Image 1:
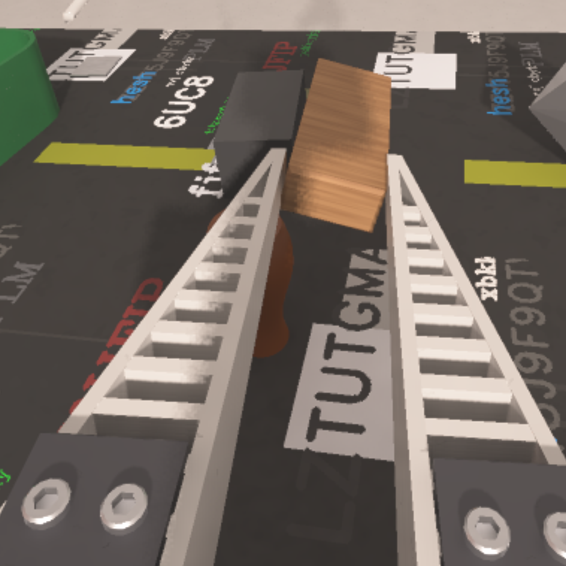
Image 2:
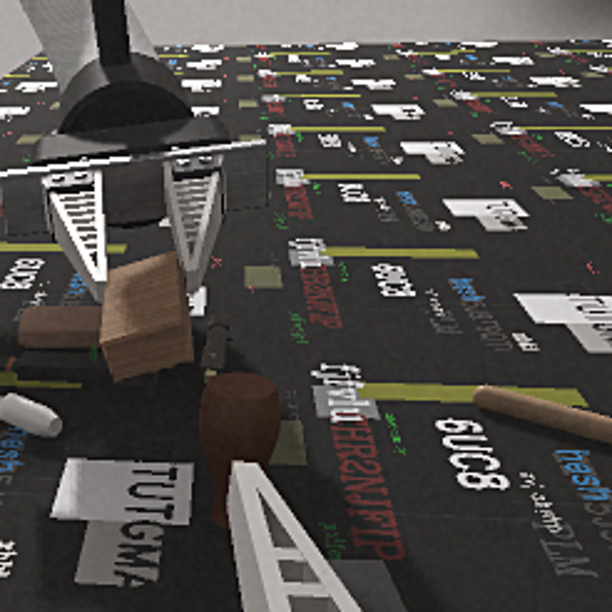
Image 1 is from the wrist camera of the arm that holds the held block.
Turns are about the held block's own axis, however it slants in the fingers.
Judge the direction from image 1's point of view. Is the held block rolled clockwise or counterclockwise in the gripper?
clockwise

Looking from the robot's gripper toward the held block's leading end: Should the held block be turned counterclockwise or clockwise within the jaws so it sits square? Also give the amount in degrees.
counterclockwise, 12 deg

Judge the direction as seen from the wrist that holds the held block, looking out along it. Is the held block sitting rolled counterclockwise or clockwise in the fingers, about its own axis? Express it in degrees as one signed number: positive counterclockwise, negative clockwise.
-12
